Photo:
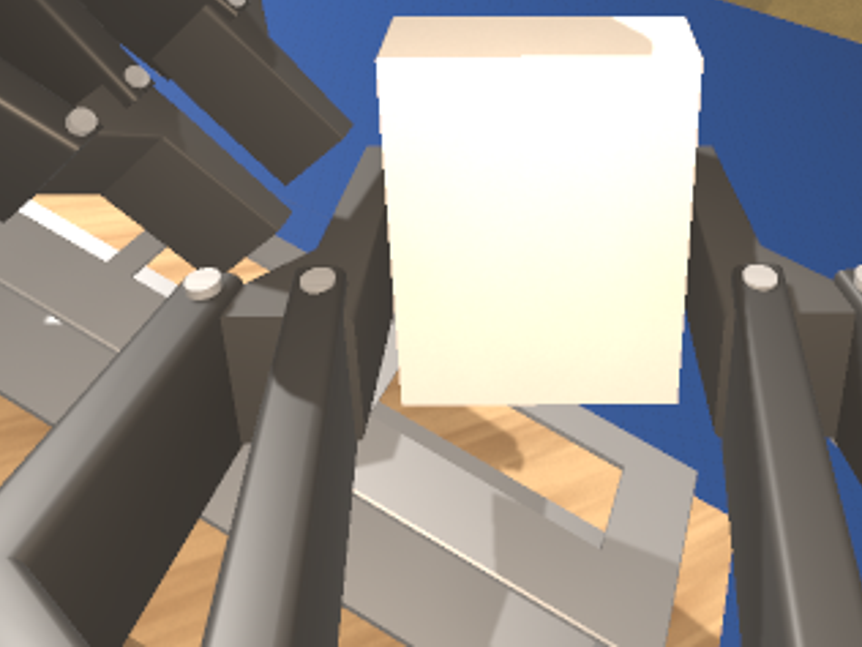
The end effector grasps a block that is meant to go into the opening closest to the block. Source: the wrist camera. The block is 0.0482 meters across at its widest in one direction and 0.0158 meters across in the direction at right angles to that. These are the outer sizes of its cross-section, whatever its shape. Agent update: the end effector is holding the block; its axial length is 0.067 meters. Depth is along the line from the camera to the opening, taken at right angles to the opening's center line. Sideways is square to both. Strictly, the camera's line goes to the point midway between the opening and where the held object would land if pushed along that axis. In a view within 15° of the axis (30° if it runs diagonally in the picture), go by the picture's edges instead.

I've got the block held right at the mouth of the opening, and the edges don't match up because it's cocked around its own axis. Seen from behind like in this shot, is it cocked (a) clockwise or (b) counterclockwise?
b
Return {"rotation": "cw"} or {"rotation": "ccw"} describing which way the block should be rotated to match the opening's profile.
{"rotation": "cw"}
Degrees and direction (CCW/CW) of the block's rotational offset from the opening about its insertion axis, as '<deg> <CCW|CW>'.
18 CCW
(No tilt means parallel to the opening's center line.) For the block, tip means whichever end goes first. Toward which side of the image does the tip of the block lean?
Right
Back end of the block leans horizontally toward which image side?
Left
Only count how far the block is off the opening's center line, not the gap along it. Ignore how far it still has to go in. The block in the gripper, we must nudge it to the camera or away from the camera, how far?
Away from the camera, 5.1 mm.
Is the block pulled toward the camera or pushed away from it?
pulled
